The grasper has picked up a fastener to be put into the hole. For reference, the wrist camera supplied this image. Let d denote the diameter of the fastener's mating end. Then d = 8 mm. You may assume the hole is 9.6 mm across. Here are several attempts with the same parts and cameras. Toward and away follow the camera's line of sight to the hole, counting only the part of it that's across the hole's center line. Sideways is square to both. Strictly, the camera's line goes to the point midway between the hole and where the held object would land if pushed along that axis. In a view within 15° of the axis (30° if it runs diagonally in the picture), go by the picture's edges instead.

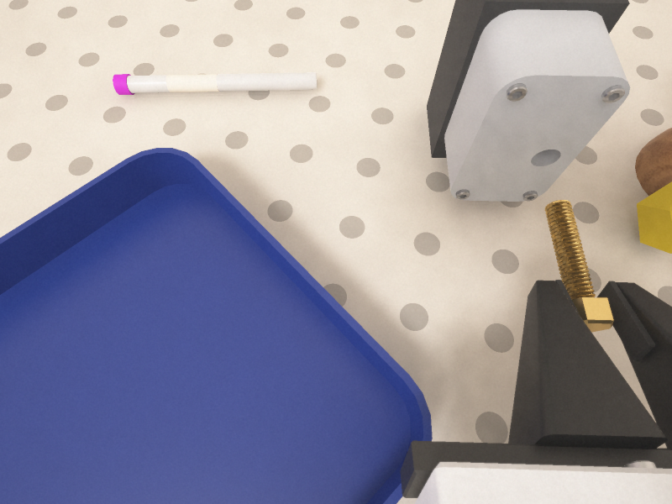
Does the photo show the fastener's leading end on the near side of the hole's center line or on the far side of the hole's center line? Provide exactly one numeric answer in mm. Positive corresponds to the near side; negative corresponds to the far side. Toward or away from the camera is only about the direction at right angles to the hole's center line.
0.0
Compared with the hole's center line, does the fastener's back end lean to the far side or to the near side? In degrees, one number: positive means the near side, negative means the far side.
0
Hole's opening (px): (545, 158)
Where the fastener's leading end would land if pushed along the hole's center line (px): (545, 158)

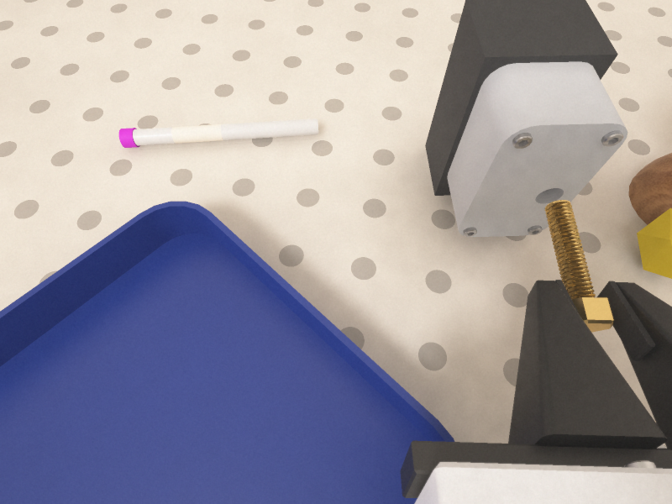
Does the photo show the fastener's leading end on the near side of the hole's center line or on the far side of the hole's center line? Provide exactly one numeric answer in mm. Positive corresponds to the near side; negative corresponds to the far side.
11.3
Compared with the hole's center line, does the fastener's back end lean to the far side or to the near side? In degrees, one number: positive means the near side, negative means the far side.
-1
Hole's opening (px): (549, 196)
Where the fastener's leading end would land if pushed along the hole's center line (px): (547, 179)

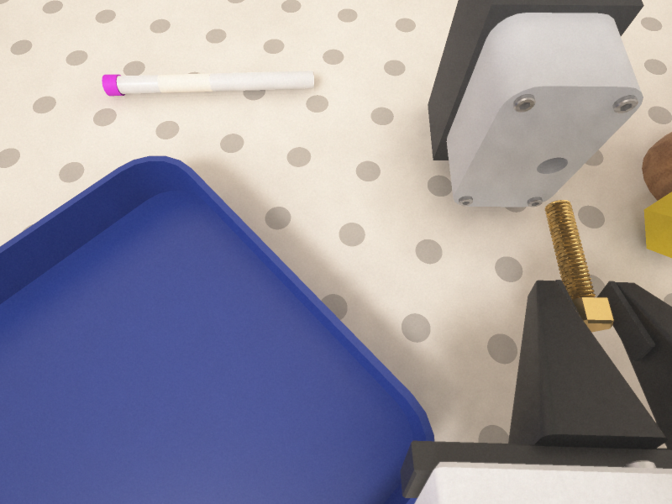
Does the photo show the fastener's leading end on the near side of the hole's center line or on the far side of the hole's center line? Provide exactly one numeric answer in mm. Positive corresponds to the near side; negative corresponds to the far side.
-1.8
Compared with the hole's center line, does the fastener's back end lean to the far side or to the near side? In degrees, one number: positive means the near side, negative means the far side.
2
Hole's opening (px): (552, 166)
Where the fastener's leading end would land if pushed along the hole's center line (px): (549, 169)

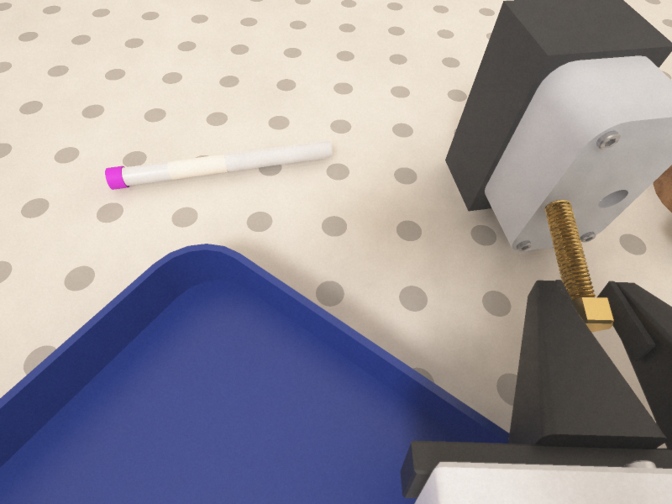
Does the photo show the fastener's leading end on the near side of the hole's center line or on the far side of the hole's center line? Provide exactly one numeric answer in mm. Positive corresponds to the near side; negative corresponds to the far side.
17.4
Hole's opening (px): (612, 199)
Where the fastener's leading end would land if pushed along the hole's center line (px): (556, 203)

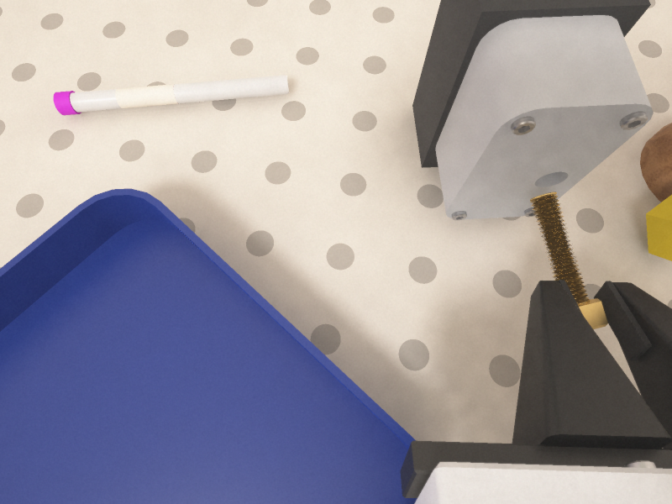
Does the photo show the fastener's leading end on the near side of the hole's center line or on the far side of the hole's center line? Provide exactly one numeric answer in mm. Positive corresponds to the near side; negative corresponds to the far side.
3.2
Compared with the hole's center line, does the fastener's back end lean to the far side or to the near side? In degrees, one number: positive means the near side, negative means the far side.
-16
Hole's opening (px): (551, 179)
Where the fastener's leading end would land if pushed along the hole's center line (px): (538, 179)

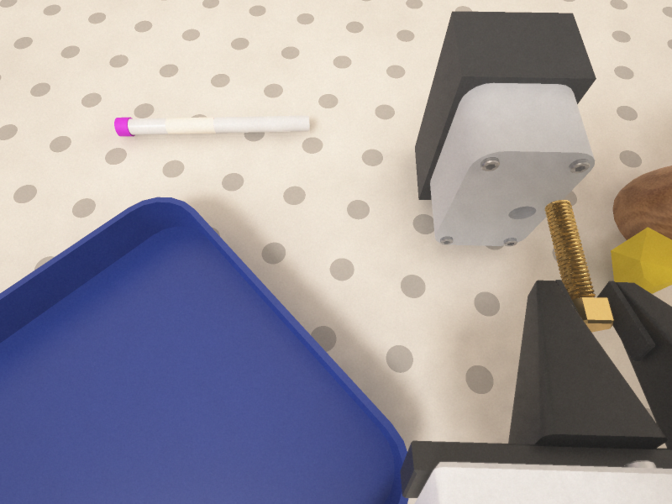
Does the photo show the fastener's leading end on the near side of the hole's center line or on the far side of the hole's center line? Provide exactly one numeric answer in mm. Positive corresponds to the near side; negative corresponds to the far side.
11.7
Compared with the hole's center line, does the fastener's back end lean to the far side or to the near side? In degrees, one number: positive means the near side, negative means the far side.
0
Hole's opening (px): (522, 213)
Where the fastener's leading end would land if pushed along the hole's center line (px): (553, 189)

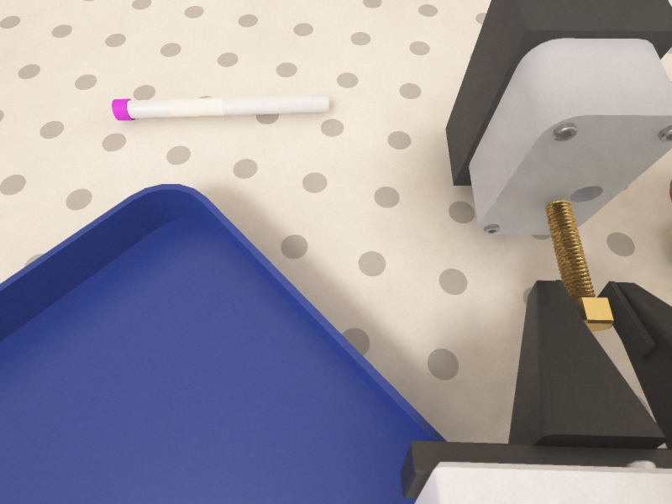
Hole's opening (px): (586, 194)
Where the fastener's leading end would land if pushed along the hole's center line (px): (556, 200)

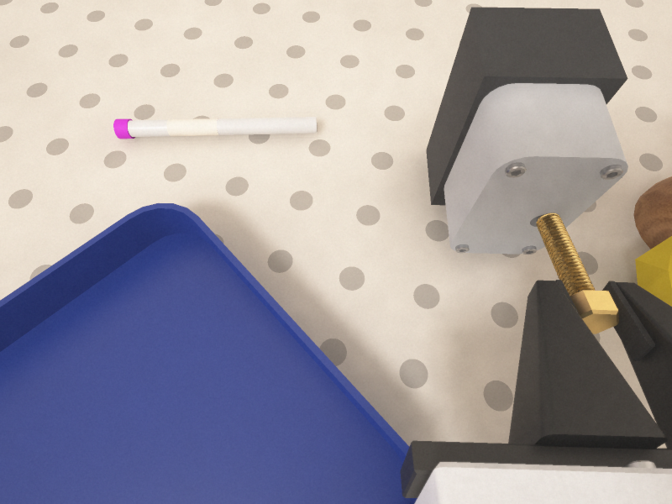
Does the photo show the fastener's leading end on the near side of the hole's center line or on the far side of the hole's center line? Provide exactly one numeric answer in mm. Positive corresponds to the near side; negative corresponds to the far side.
1.8
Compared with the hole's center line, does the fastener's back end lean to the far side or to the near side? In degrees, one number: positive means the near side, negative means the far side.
14
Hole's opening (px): (544, 220)
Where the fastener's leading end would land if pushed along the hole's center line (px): (547, 217)
